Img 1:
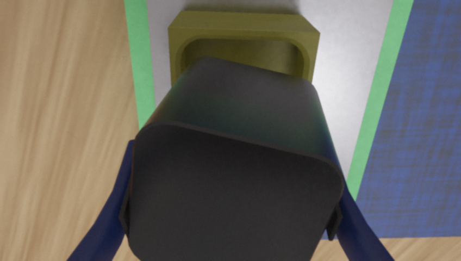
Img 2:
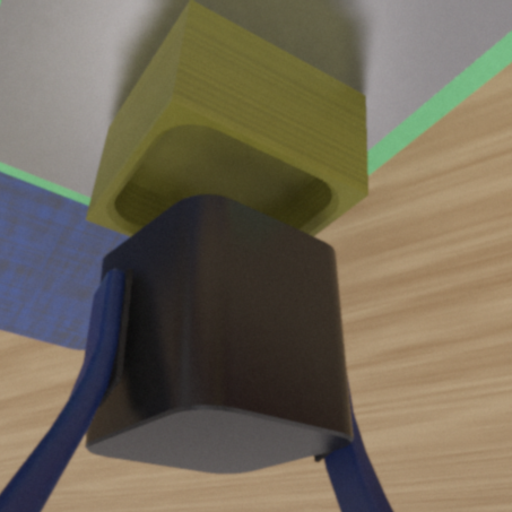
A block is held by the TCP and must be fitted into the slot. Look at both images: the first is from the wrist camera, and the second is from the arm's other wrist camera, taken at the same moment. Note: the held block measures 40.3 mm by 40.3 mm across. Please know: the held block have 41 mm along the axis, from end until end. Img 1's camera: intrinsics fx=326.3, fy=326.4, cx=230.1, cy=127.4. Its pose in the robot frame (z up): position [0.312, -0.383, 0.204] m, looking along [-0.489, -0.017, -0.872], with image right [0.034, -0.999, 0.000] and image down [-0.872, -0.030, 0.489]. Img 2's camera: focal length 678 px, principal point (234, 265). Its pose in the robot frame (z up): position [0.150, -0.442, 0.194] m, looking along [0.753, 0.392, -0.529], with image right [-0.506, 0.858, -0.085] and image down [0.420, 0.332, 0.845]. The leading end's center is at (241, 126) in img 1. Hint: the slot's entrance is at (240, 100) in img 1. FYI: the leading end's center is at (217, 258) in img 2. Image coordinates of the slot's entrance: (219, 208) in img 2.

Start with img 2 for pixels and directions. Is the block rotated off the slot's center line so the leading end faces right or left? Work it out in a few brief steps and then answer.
Leading end at (217, 258)
30 mm back along its center line: (217, 392)
If it were straight, that would be at (202, 388)
The difference has a component of 15.6 px right
At about 5.13 px/mm, that's 15.6 / 5.13 = 3.0 mm
Its back end leans asin(3.0 / 30) = 6° that way, so its leading end points left
Answer: left

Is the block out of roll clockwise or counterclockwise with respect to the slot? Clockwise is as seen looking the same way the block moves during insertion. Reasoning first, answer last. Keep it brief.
Across its leading end, its midline runs from (141, 228) to (283, 283)
Matched to the slot, that would run from (134, 235) to (292, 278)
So it's rolled about 9° clockwise
Answer: clockwise

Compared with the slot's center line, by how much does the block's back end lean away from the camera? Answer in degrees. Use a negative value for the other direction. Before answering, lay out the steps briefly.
If it were straight, the block would be seen about 58° from end-on
It's seen about 61° from end-on
Its back end leans 61 - 58 = 3° away from the camera, so its leading end points towards the camera
Answer: 3

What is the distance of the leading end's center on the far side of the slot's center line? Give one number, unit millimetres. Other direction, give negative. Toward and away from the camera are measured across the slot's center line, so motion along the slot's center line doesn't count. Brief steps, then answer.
Img 2: leading end at (217, 258), slot at (219, 208)
Img 1: leading end at (241, 126), slot at (240, 100)
Let g be the gap along the axis, d the offset away from img 2's camera, and s the offset to the right in img 2
s ≈ 1.0 mm
In img 2 it looks 10.8 mm out along the axis: 0.8 g + 0.6 d = 10.8
In img 1 it looks 8.3 mm out along the axis: 0.41 g - 0.86 d + 0.3 s = 8.3
Solving: g = 15.1 mm, d = -2.1 mm
Answer: -2.1

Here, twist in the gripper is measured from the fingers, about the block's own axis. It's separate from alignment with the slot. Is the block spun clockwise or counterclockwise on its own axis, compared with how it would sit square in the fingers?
clockwise

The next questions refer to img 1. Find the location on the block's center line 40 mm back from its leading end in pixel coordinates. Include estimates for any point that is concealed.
(224, 218)

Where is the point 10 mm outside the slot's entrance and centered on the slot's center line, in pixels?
(241, 113)

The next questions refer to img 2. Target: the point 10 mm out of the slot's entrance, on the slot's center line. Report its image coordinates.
(214, 244)

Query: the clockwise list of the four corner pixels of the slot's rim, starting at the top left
(179, 118), (347, 197), (248, 274), (102, 218)

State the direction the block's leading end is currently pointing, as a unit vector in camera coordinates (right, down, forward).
[-0.01, -0.88, 0.47]

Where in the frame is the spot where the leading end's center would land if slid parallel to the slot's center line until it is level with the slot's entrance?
(224, 203)

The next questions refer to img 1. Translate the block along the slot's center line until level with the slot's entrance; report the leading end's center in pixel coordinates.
(240, 106)
